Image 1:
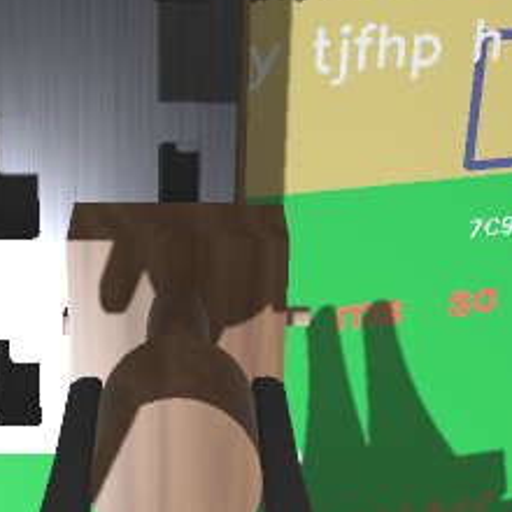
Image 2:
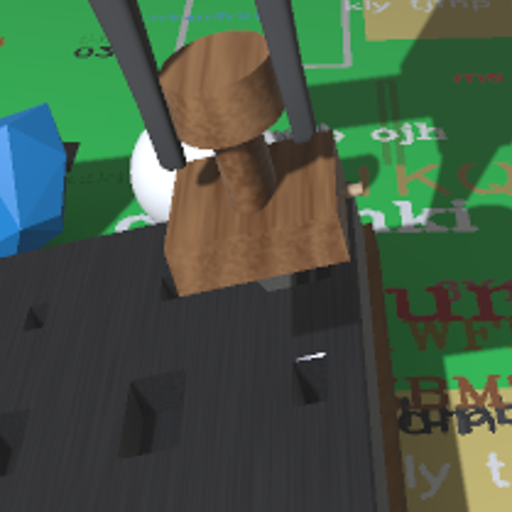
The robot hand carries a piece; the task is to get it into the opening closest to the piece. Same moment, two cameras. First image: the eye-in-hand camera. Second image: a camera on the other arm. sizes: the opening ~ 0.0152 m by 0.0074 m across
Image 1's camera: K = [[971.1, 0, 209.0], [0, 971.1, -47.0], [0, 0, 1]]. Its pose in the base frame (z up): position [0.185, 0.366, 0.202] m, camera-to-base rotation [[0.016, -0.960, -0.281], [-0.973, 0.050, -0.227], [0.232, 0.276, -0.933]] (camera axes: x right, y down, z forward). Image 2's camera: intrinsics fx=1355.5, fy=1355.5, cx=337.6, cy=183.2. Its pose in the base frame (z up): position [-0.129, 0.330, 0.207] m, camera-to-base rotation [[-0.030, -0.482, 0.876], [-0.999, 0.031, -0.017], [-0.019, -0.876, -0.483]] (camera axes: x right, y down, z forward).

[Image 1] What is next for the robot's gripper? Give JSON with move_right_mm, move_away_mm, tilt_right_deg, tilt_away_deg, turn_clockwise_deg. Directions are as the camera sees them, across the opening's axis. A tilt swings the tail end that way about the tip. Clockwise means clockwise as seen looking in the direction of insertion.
{"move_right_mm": 0.0, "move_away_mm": 0.0, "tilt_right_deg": 0, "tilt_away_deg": 0, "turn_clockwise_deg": 0}

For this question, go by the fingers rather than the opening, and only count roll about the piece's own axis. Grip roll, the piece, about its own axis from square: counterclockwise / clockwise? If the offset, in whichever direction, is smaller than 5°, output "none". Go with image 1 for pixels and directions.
none
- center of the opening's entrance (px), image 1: (179, 180)
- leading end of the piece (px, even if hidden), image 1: (178, 258)
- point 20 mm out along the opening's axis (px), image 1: (178, 239)
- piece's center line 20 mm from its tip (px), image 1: (177, 339)
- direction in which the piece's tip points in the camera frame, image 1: [-0.03, -0.28, 0.96]
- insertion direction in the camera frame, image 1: [-0.02, -0.28, 0.96]
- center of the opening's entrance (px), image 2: (310, 379)
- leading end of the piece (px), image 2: (278, 274)
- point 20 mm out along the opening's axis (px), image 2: (286, 299)
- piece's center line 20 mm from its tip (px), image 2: (252, 186)
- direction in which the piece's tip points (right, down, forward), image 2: [0.22, 0.85, 0.48]
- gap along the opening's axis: 26 mm
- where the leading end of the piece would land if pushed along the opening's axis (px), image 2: (310, 379)
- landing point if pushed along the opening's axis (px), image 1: (179, 180)
